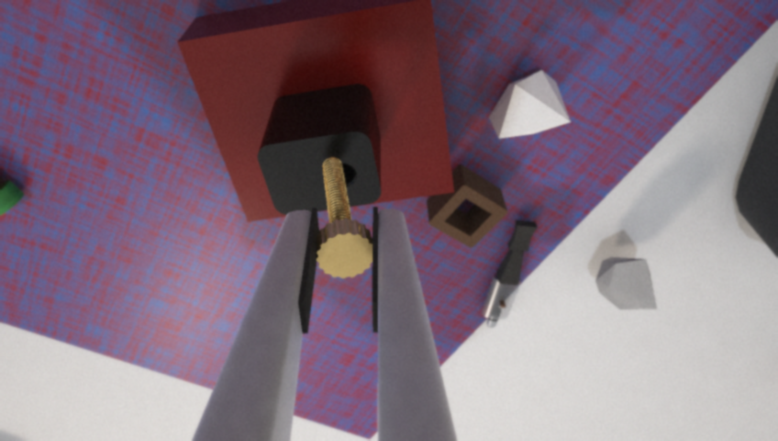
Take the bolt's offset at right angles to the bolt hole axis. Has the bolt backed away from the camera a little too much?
No

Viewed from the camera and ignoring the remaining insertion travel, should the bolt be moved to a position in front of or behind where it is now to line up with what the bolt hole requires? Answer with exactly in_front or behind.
behind

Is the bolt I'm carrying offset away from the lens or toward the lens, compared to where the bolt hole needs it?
It's offset toward the lens.

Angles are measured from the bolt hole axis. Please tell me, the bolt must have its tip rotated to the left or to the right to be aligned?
To the right.

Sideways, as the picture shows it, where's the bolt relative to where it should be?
Too far left

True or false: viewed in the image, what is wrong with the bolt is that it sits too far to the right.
False
